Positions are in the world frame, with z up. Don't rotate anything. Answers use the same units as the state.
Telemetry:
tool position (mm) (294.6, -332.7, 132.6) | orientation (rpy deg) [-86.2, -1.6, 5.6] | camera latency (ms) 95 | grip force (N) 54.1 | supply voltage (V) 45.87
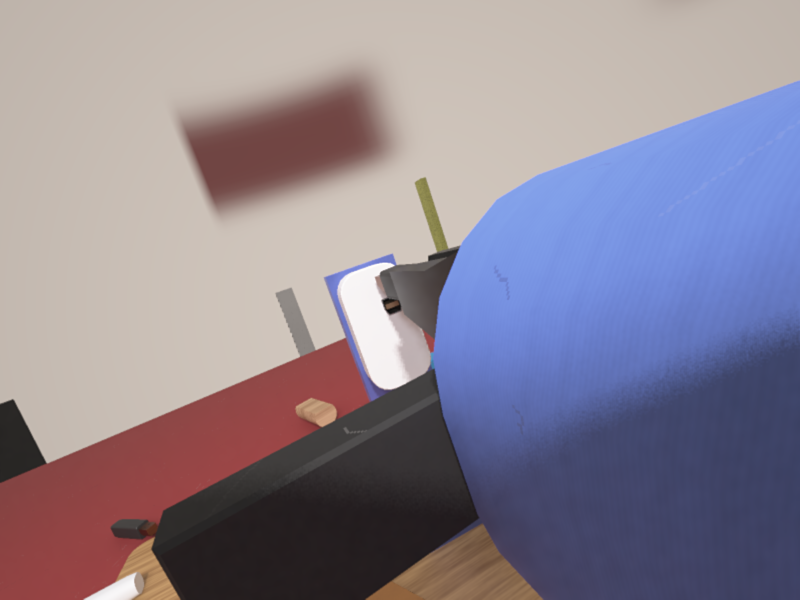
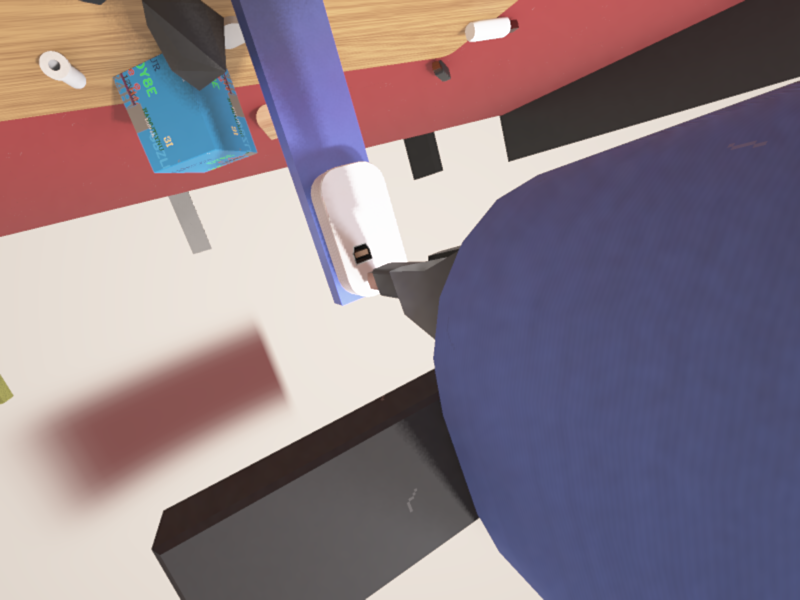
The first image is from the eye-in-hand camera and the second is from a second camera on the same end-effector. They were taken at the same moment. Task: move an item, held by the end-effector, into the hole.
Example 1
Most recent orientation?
[-86.2, -1.6, 5.6]

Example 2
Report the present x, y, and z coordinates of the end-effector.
(294.6, -332.7, 132.6)
